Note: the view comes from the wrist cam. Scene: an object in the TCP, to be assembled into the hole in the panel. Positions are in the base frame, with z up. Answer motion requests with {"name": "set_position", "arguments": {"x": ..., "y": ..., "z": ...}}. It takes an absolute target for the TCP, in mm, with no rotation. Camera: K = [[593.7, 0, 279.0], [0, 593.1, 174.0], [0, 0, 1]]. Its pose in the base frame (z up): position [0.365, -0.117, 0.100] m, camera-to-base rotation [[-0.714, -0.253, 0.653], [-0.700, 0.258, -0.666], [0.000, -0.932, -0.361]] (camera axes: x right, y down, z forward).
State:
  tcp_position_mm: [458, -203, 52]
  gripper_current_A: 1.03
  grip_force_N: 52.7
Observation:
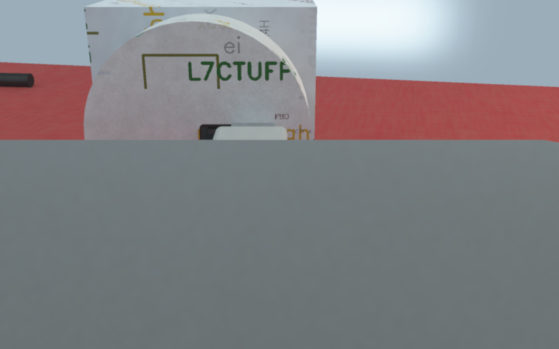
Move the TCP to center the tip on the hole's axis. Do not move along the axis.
{"name": "set_position", "arguments": {"x": 464, "y": -197, "z": 51}}
